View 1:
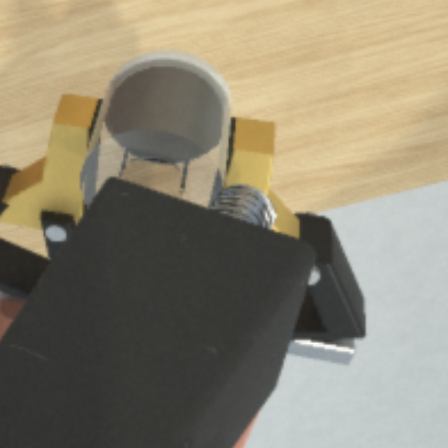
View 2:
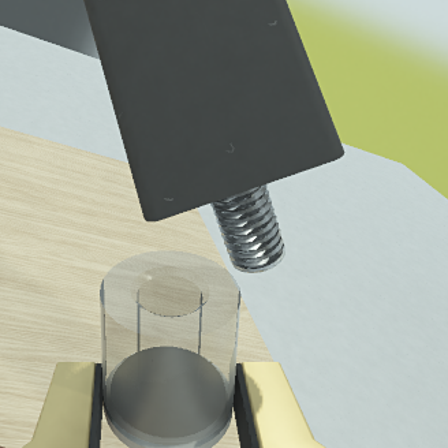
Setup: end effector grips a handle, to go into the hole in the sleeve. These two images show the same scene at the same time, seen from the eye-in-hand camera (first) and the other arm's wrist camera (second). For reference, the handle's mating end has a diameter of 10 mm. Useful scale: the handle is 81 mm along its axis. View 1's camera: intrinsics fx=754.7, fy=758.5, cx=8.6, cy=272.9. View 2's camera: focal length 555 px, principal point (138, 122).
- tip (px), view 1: (246, 209)
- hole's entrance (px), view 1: (149, 189)
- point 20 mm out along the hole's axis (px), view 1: (132, 272)
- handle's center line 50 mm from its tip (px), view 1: (90, 434)
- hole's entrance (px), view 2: (169, 289)
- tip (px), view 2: (258, 256)
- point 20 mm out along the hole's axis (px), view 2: (171, 185)
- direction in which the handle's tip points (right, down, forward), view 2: [0.33, 0.89, 0.31]
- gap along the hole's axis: 4.7 mm
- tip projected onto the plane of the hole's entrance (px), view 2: (256, 279)
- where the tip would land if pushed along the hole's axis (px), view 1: (247, 190)

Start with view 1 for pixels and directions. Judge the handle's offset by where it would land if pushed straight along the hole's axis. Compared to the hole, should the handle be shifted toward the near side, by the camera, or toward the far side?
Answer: Toward the far side, 1.9 mm.

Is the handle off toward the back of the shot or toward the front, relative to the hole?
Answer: Toward the front

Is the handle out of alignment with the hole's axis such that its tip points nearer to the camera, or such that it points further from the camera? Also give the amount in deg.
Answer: further, 2°

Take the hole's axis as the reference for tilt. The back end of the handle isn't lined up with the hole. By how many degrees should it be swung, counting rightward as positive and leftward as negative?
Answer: +19°

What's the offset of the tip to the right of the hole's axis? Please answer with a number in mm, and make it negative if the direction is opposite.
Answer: 15.7

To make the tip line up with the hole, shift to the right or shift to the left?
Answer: left

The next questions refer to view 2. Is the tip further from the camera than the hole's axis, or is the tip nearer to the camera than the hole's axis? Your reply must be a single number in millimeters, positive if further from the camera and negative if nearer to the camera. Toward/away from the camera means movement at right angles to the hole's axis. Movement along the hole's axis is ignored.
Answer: 5.4

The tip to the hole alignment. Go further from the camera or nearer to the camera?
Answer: nearer
